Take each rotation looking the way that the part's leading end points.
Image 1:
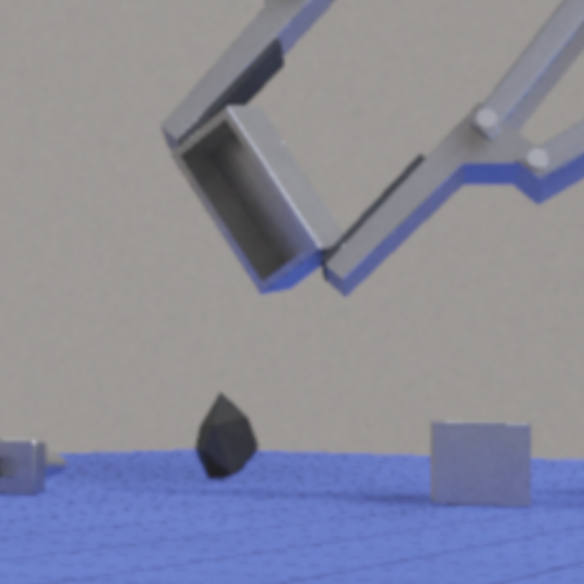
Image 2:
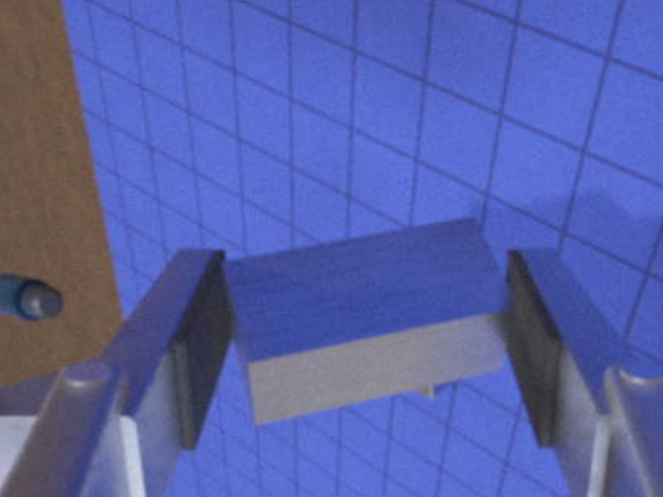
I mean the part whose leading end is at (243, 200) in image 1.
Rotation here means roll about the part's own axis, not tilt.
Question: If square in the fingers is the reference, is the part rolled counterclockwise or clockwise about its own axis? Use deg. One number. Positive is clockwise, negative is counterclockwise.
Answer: -16
